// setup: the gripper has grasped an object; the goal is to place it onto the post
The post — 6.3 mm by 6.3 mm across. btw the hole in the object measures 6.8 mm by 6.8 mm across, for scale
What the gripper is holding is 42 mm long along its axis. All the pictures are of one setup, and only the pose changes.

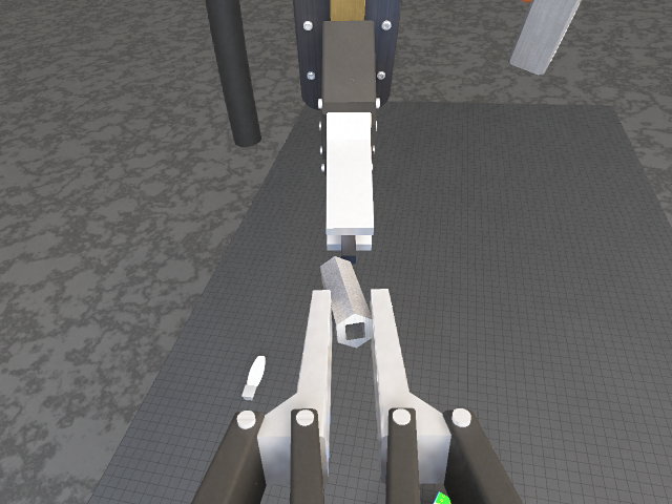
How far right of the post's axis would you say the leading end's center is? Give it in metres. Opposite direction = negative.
-0.0055

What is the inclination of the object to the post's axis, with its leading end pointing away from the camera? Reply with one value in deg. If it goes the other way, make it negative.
+28

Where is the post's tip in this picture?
[348, 259]

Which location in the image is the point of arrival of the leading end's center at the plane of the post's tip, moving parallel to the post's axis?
[335, 255]

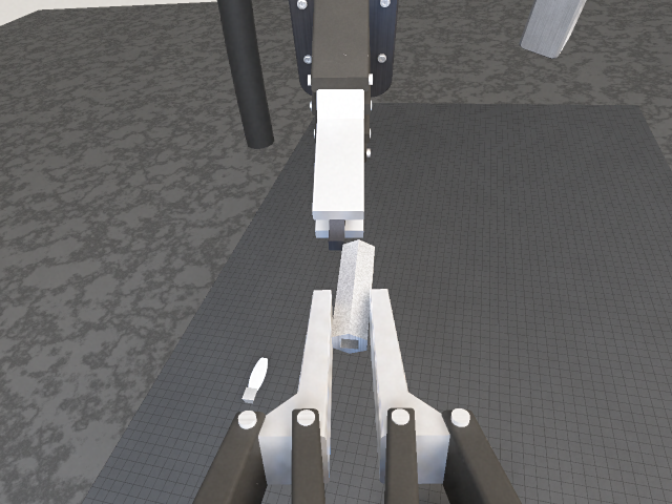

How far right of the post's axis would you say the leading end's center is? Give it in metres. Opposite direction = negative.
+0.0090

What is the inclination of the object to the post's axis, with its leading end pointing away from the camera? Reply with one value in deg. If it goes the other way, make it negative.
+3

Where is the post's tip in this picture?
[336, 245]

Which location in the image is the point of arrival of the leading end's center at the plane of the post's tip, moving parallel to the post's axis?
[358, 249]

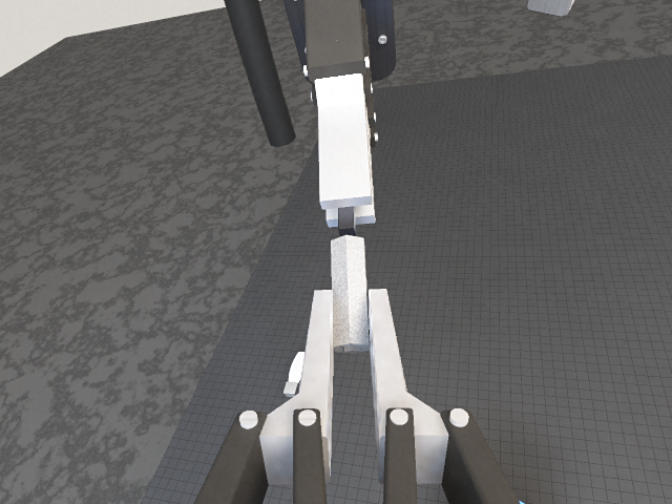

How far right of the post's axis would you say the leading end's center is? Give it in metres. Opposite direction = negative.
+0.0003

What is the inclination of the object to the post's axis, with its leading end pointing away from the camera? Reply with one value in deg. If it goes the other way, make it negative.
-9

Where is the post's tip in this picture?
[347, 233]

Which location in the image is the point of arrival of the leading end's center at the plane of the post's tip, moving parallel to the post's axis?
[347, 231]

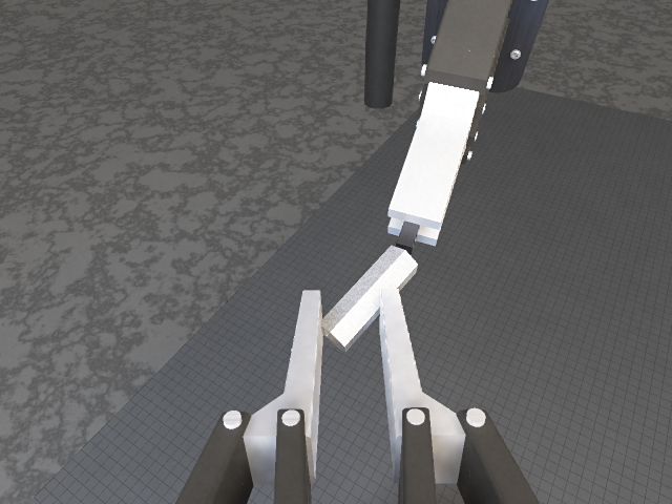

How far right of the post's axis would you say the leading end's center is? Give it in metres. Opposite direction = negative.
+0.0014

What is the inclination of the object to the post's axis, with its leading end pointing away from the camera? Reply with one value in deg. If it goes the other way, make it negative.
-6

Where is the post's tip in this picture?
[403, 249]

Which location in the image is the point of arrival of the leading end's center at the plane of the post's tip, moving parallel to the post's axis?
[406, 250]

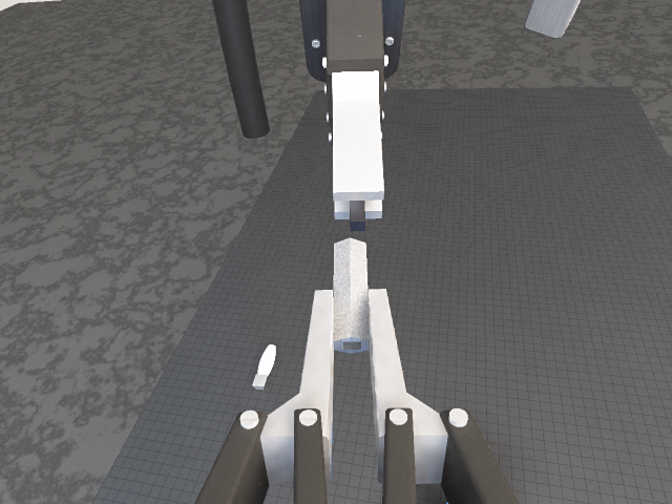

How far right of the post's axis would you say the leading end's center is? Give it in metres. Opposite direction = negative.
-0.0033

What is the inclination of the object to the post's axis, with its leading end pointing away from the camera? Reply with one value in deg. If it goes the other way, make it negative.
0

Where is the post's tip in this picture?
[357, 226]

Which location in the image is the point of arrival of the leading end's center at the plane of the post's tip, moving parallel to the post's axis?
[349, 229]

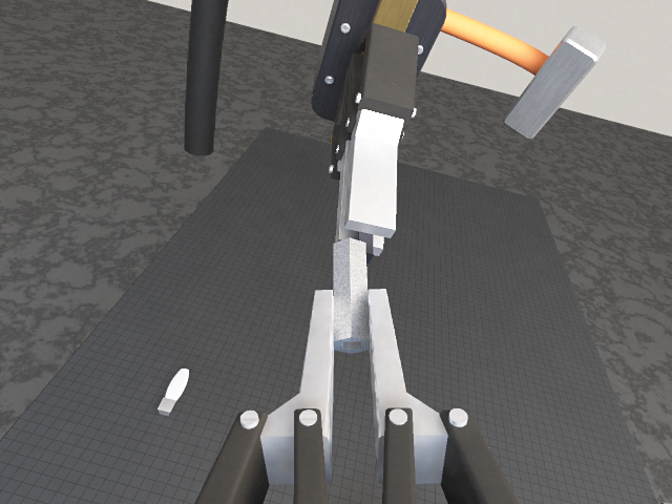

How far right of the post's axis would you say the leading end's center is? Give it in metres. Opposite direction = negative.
-0.0059

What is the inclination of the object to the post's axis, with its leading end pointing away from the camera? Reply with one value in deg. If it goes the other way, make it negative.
-6

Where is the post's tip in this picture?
[364, 257]

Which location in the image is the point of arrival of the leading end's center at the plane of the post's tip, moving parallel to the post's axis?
[349, 246]

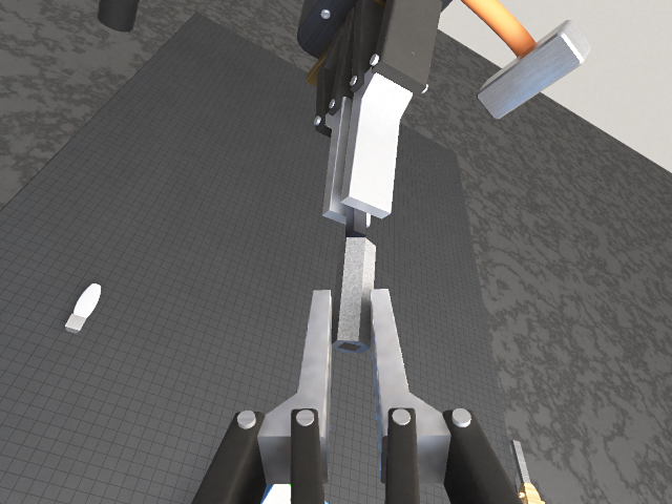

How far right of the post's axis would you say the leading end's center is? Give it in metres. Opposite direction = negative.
+0.0007

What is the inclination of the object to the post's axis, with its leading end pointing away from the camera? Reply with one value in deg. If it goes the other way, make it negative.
0

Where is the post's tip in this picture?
[355, 236]

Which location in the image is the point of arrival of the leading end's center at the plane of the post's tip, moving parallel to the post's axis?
[357, 234]
